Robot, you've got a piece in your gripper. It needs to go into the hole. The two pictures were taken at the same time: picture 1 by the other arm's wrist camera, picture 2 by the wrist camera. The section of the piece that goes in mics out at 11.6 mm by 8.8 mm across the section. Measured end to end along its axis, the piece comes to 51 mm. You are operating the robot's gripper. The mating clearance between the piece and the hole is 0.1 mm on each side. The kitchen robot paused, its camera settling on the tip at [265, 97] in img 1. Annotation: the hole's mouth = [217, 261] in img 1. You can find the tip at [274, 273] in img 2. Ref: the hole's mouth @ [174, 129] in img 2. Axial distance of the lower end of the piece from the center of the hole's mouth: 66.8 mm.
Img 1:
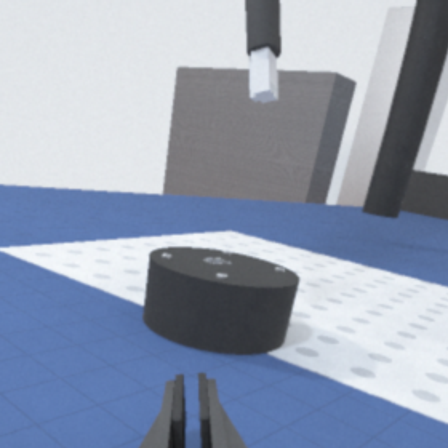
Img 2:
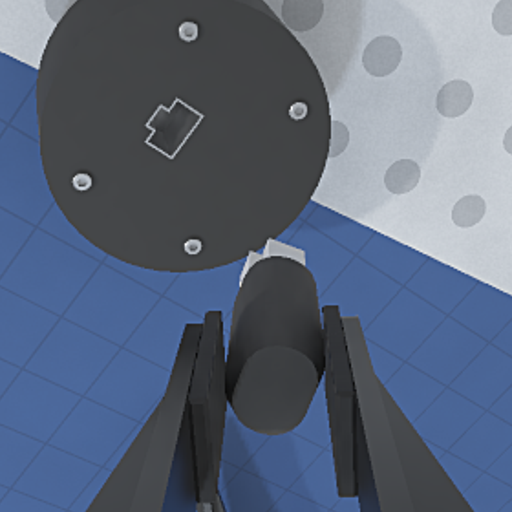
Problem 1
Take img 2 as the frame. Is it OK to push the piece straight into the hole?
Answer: No. Tilt the piece's back end 8° right and 17° farther from the camera, pivoting on its tip. Turn it 17° clockwise, as seen from its back end. Shift the piece 6.9 mm left and 4.1 mm closer to the camera. Then guide it straight in.
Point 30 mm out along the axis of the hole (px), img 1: [229, 192]
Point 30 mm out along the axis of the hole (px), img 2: [195, 183]
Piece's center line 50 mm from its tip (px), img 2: [274, 387]
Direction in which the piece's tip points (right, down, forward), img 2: [0.00, -0.34, 0.94]
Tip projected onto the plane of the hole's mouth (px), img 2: [208, 132]
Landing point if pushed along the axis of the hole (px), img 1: [234, 264]
